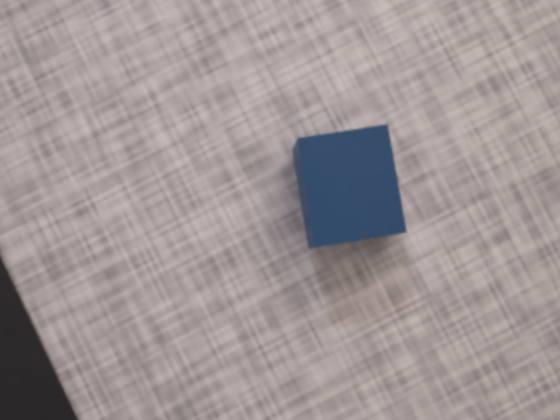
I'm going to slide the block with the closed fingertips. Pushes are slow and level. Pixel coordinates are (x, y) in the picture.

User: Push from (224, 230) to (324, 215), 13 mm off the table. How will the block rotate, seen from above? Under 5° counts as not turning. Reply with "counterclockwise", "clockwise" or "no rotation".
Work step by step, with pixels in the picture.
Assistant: In the picture, it goes mostly right.
The center of mass is at (346, 188).
The push's line passes below the center of mass.
Pushing right, below the center of mass, turns it counterclockwise.
Answer: counterclockwise
